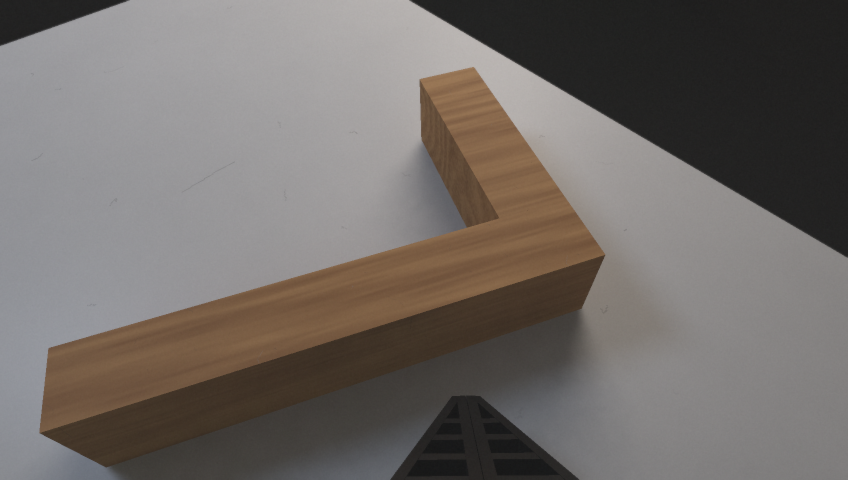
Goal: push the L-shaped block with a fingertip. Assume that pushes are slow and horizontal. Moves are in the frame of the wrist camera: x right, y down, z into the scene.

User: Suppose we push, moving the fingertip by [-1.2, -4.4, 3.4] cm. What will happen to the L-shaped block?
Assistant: It slides, and turns counterclockwise by about 10° (seen from above).

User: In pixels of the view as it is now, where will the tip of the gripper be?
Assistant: [426, 265]

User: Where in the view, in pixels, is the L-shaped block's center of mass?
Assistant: [400, 263]

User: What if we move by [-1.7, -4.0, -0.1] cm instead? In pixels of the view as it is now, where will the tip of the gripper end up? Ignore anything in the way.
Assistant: [408, 283]

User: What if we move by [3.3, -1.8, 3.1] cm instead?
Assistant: [548, 335]

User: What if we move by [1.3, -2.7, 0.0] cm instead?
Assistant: [509, 327]
